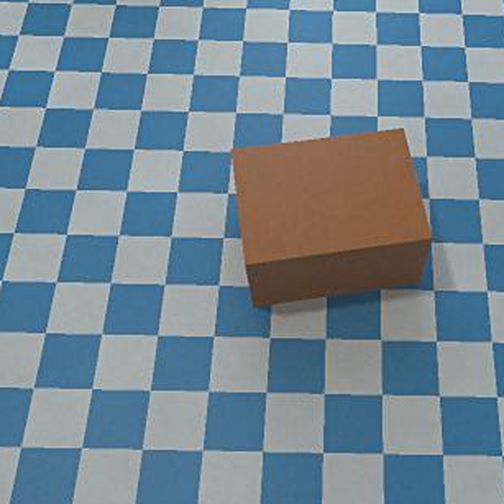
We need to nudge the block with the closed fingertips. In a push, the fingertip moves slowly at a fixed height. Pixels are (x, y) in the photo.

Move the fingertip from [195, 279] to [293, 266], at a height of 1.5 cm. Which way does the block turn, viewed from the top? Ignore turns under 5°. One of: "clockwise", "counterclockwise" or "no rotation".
counterclockwise

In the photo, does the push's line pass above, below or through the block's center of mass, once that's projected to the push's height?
Below it

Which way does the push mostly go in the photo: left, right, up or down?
right
